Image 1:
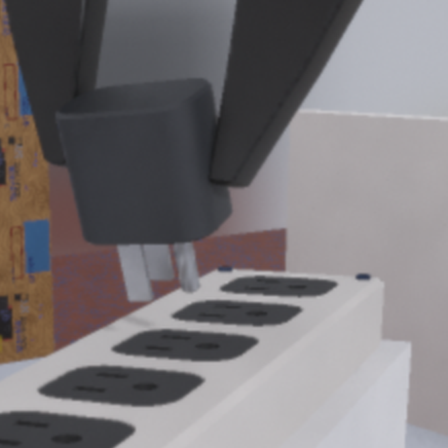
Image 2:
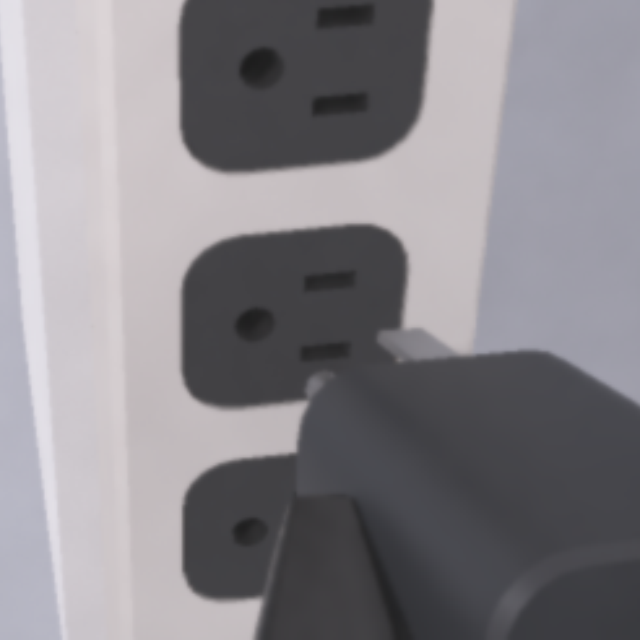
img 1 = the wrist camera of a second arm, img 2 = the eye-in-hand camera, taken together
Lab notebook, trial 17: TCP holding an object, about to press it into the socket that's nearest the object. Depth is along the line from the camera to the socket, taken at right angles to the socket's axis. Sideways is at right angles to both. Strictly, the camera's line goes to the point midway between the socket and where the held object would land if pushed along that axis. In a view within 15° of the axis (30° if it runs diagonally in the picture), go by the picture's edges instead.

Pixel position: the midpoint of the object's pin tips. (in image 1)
(170, 289)
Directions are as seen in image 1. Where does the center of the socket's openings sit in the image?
(185, 344)
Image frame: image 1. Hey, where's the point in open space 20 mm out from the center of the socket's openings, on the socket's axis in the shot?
(185, 266)
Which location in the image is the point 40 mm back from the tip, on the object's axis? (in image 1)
(139, 134)
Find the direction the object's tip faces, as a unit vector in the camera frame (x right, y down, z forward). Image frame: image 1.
[0.21, 0.84, 0.50]
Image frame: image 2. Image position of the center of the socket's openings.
(293, 320)
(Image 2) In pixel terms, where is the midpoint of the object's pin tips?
(361, 382)
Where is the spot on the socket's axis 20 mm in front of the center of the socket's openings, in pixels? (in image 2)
(351, 422)
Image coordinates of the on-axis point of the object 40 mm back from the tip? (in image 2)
(602, 597)
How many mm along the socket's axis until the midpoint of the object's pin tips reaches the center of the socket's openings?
13.8 mm
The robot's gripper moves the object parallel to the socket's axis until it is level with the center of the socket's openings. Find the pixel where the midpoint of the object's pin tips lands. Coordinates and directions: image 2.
(321, 316)
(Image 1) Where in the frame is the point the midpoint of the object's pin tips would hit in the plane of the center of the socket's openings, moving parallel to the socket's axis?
(170, 343)
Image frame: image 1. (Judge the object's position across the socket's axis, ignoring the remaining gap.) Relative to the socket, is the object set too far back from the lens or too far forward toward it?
Too far back from the lens, 1.2 mm.
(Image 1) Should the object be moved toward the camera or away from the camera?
toward the camera
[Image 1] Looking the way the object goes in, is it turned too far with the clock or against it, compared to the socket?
With it
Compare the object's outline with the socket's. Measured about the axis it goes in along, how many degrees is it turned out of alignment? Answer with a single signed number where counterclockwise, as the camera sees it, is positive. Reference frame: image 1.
-4 degrees
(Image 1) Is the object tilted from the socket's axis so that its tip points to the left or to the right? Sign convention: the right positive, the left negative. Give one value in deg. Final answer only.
10
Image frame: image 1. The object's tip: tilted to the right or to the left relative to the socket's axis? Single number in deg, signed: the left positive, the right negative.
-10
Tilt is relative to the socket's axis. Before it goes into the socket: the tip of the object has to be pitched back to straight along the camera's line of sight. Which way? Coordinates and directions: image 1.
Toward the lens
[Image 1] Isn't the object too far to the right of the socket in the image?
No
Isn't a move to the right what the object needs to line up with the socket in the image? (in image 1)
Yes
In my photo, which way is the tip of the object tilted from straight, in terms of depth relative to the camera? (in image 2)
Away from the camera
